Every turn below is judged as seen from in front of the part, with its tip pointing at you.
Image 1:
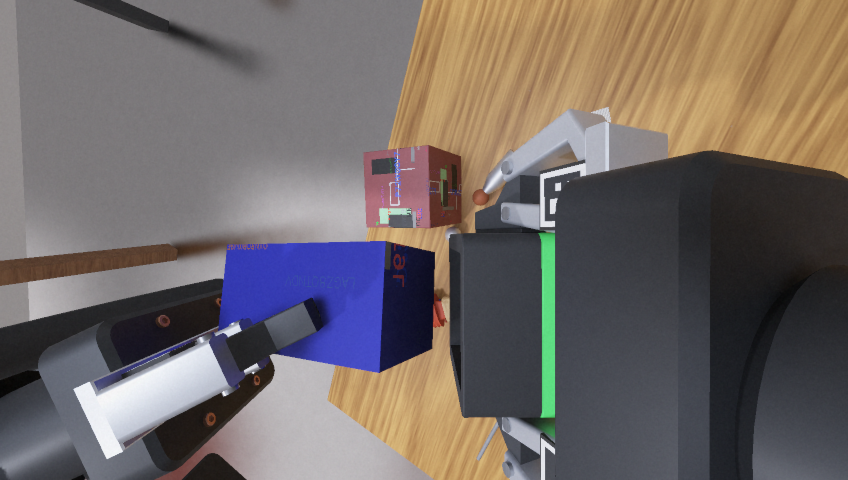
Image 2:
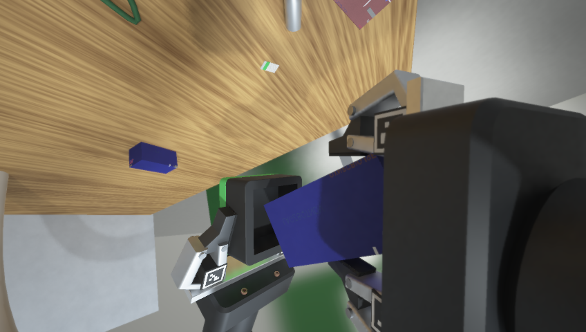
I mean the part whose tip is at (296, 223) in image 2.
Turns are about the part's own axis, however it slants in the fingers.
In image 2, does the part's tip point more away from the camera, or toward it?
Away
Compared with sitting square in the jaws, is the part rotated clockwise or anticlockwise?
Clockwise
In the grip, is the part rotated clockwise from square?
Yes
